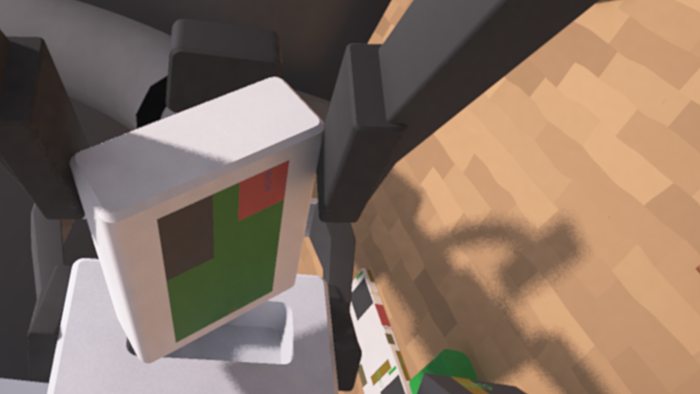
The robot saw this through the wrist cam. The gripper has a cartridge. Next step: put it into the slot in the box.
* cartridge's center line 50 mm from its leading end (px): (203, 177)

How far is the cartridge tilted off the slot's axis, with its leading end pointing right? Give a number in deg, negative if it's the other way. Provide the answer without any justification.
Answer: 7.2

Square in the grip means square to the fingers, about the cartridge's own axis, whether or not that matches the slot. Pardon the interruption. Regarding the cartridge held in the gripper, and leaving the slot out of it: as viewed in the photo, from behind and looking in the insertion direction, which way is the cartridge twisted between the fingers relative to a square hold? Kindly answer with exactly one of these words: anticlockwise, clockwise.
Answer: anticlockwise

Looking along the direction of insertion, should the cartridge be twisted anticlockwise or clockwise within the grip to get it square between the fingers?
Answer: clockwise
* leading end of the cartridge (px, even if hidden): (208, 298)
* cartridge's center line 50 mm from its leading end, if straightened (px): (234, 181)
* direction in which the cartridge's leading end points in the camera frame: [-0.03, 0.61, 0.79]

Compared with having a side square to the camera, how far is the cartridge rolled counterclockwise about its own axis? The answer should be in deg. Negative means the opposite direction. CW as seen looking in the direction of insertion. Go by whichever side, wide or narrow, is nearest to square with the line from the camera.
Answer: 26.9

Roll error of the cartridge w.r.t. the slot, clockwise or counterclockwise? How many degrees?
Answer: counterclockwise, 31.0°

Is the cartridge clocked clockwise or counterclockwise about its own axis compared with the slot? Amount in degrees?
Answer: counterclockwise, 31.0°
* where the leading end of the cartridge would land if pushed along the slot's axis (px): (202, 326)
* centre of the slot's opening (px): (212, 327)
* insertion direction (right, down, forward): [-0.16, 0.60, 0.79]
